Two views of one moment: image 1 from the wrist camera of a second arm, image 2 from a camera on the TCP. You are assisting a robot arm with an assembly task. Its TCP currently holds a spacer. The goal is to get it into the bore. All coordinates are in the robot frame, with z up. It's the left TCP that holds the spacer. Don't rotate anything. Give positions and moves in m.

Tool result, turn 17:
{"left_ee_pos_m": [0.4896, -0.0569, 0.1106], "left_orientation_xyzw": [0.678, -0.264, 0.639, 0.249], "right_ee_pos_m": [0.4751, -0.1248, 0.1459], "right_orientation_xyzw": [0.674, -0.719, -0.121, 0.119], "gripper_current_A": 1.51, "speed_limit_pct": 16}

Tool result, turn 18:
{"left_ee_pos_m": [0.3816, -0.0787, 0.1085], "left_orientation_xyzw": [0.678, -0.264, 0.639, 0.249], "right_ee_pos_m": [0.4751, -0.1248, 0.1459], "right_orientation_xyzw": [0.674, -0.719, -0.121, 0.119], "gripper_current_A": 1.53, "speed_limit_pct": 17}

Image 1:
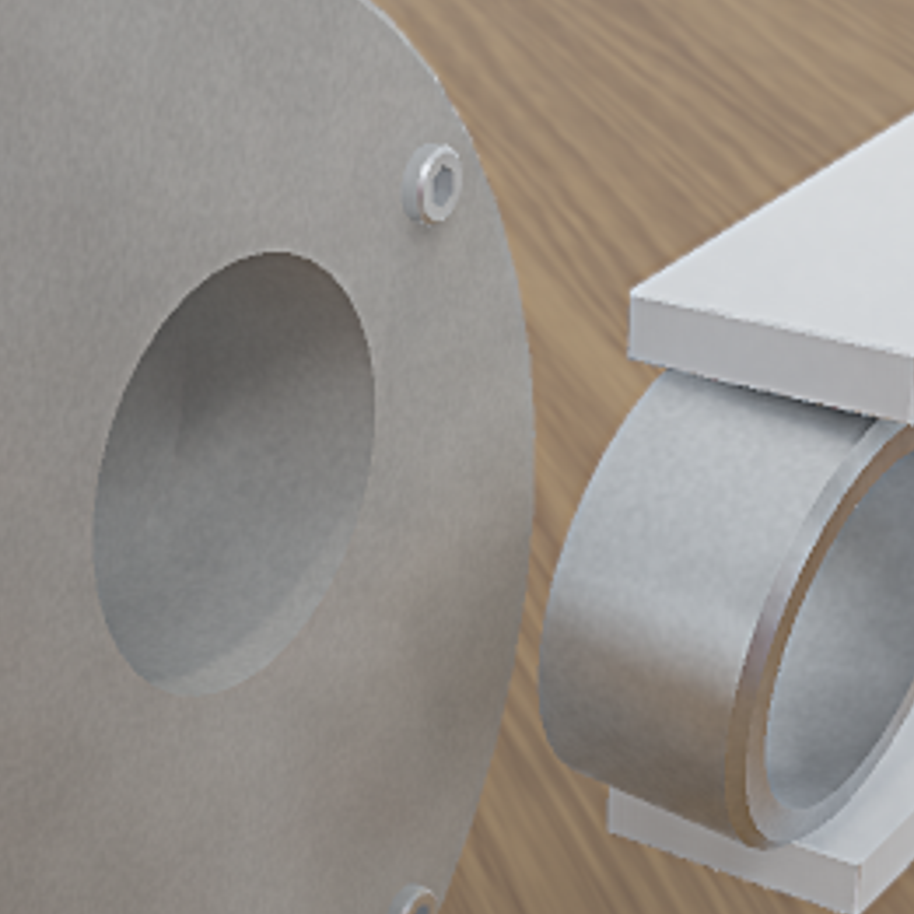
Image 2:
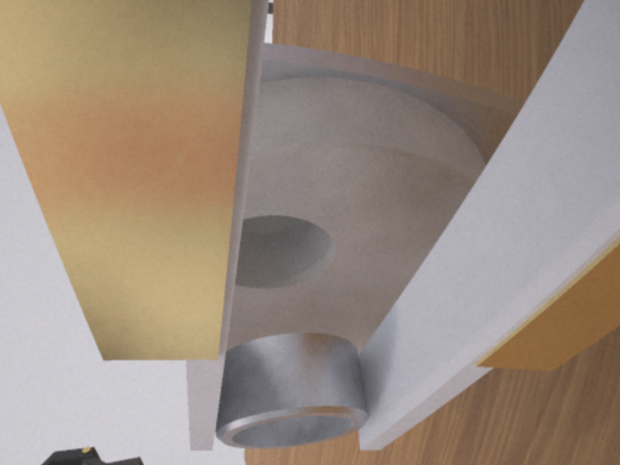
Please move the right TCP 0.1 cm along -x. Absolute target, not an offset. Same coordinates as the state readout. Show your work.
Now at [0.4751, -0.1248, 0.1459]
Move by [-0.0010, 0.0000, 0.0000]
x: 0.4751 - 0.0010 = 0.4741
y: -0.1248 + 0.0000 = -0.1248
z: 0.1459 + 0.0000 = 0.1459
Answer: [0.4741, -0.1248, 0.1459]

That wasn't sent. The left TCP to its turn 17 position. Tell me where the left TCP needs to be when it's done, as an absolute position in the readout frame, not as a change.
[0.4896, -0.0569, 0.1106]
